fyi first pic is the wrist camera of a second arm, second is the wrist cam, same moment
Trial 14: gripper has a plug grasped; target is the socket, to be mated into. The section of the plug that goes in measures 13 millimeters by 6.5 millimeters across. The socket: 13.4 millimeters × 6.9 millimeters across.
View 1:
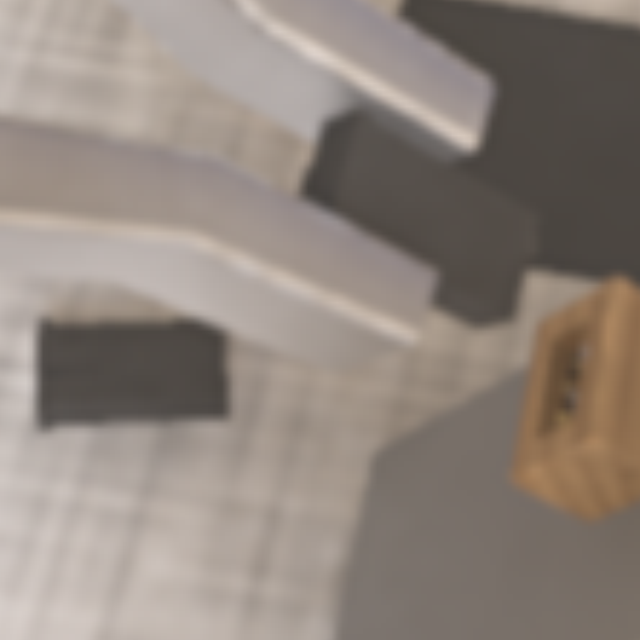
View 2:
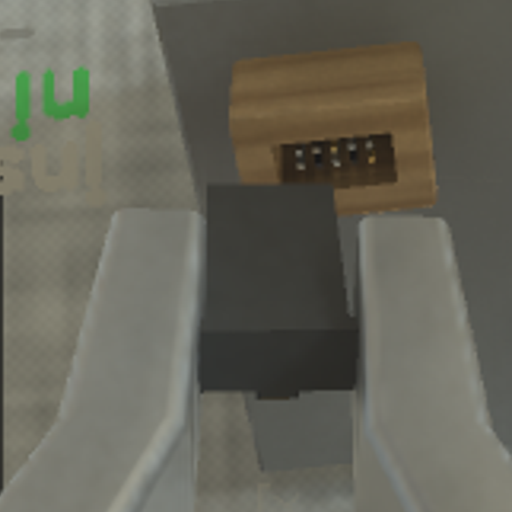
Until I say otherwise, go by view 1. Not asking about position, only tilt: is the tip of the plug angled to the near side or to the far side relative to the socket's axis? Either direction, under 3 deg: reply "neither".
Far side

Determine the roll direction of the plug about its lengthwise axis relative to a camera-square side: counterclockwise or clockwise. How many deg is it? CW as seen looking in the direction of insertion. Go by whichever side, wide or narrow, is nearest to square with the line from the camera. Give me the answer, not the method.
Counterclockwise, 27.3 deg

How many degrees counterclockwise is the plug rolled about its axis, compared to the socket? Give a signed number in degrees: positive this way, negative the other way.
-10.0

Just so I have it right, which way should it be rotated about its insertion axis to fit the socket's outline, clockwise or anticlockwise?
Anticlockwise

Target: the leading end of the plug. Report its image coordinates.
(510, 274)

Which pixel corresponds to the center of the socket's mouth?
(562, 378)

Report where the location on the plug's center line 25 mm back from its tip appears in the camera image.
(334, 177)

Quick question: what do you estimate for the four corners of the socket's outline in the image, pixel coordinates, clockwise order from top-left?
(552, 338), (589, 317), (573, 420), (535, 440)

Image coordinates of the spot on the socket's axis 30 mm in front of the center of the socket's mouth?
(343, 261)

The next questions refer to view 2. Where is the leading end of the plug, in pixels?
(269, 208)

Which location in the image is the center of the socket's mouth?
(335, 164)

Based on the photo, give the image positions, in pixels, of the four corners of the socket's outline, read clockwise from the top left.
(271, 145), (391, 132), (398, 182), (280, 195)

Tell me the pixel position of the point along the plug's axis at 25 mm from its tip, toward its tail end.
(278, 353)

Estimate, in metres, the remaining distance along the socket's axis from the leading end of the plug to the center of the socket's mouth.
0.011 m

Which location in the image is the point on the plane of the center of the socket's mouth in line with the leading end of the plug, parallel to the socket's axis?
(271, 145)

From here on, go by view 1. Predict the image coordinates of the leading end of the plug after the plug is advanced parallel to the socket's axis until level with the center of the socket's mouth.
(589, 317)

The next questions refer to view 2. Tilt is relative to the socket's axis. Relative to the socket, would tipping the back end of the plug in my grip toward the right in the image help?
No

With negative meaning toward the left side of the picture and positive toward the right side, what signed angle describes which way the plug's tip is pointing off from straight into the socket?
-3.2°

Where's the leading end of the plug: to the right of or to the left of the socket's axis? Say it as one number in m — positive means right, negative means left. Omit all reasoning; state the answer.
-0.007

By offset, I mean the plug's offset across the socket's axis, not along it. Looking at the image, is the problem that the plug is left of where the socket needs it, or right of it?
It's left of it.
